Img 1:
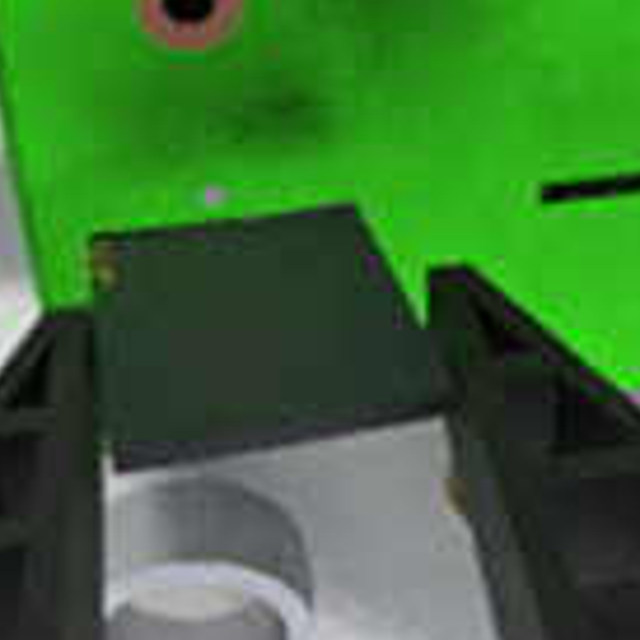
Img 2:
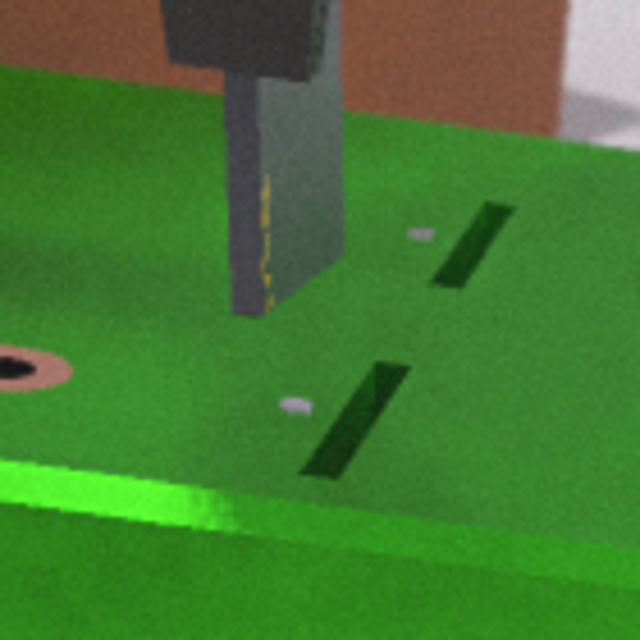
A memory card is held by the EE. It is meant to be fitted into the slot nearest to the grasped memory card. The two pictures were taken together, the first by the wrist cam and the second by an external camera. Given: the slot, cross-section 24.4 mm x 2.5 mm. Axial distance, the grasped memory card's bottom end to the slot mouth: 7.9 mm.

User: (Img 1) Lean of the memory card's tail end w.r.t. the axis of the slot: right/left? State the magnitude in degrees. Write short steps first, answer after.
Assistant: Leading end at x=222, y=231
30 mm back along its center line: x=282, y=419
If it were straight, that would be at x=240, y=458
The difference has a component of 45.0 px right
At about 14.54 px/mm, that's 45.0 / 14.54 = 3.1 mm
Its tail end leans asin(3.1 / 30) = 6° that way, so its leading end points left
Answer: right, 6 degrees
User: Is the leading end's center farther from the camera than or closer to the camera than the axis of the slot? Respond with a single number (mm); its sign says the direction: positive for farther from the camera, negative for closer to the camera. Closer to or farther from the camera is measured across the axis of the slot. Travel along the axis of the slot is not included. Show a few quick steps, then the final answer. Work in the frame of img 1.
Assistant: Img 1: leading end at x=222, y=231, slot at x=217, y=231
Img 2: leading end at x=291, y=285, slot at x=358, y=417
Let g be the gap along the axis, d the offset away from img 1's camera, and s the offset to the right in img 1
s ≈ 0.4 mm
In img 1 it looks 0.0 mm out along the axis: 0.53 g + 0.85 d = 0.0
In img 2 it looks 8.0 mm out along the axis: 0.95 g - 0.07 d + 0.31 s = 8.0
Solving: g = 7.9 mm, d = -4.9 mm
Answer: -4.9
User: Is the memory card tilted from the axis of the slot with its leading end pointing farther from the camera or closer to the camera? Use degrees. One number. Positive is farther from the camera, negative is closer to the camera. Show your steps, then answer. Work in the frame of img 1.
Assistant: If it were straight, the memory card would be seen about 32° from end-on
It's seen about 27° from end-on
Its tail end leans 32 - 27 = 5° closer to the camera, so its leading end points farther from the camera
Answer: 5
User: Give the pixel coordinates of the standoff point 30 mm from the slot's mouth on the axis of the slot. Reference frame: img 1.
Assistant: x=232, y=437
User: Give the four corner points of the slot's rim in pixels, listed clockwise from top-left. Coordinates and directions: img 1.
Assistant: x=88, y=233, x=344, y=205, x=346, y=228, x=92, y=256
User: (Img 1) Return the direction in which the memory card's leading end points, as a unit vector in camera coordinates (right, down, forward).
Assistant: [-0.18, -0.39, 0.91]
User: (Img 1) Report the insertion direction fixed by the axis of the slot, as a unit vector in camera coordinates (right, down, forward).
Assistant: [-0.08, -0.49, 0.87]
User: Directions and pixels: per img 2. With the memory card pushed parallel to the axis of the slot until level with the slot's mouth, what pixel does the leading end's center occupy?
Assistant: x=285, y=404
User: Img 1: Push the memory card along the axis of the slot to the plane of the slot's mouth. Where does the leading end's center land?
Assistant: x=218, y=186
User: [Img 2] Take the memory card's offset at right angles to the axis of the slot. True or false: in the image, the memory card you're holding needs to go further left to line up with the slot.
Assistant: False
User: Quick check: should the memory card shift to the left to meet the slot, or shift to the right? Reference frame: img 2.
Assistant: It should shift to the right.
